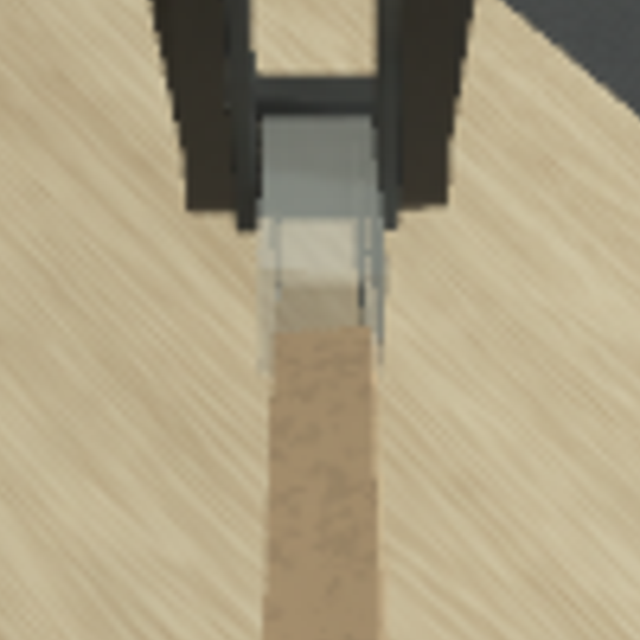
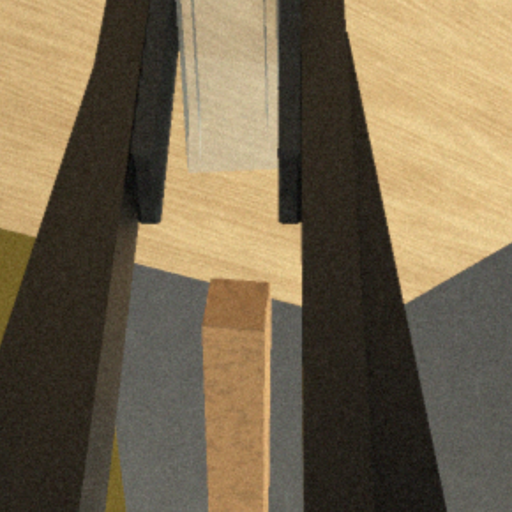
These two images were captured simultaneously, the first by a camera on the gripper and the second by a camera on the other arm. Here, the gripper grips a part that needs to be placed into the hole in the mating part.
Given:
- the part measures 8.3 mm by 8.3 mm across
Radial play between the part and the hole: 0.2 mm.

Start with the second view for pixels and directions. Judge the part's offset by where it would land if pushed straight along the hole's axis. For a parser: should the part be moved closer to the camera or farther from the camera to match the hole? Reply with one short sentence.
It should be moved farther from the camera.
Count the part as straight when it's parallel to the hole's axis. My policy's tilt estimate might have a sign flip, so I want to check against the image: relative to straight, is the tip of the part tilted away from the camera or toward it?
The tip is tilted toward the camera.
